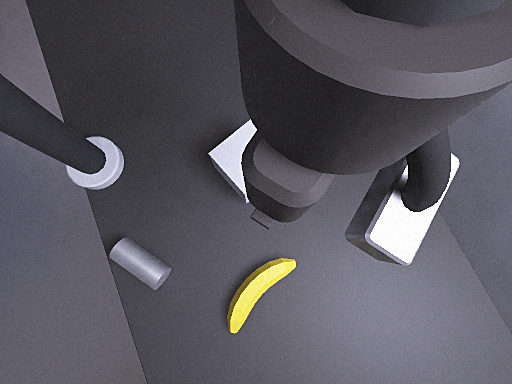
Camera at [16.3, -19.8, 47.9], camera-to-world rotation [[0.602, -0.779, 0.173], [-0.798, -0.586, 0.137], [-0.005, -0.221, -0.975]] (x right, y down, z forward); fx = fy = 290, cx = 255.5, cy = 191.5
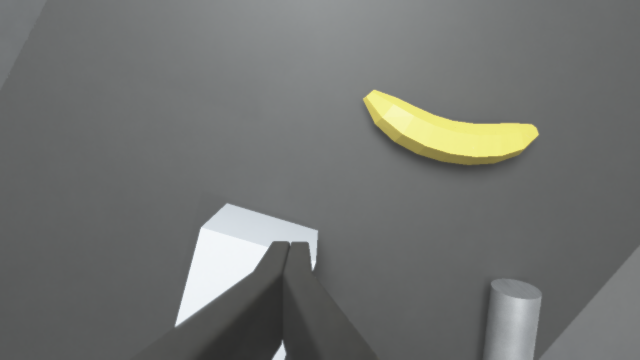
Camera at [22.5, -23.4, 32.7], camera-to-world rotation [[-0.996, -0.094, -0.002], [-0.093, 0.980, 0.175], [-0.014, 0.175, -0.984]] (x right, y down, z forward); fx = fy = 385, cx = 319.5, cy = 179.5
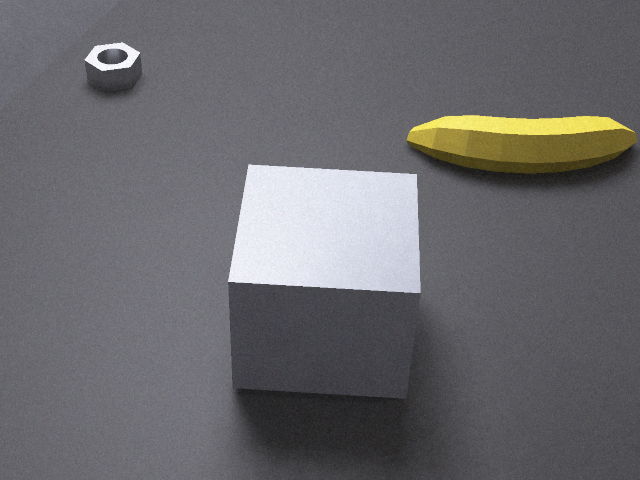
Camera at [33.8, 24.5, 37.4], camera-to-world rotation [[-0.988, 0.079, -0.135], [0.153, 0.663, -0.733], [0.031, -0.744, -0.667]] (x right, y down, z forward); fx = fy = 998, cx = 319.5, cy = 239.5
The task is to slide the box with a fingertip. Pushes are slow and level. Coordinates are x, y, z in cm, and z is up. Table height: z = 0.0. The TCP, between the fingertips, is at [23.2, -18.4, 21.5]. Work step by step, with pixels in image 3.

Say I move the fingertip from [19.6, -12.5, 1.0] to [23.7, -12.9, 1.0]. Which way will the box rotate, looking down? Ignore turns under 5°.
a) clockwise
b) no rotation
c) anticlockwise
Center of mass: [325, 279]
Path: [456, 267] to [379, 268]
Looking along the push, its line passes 3.5 cm right of the center of mass.
Pushing on the right turns it counterclockwise.
Answer: c
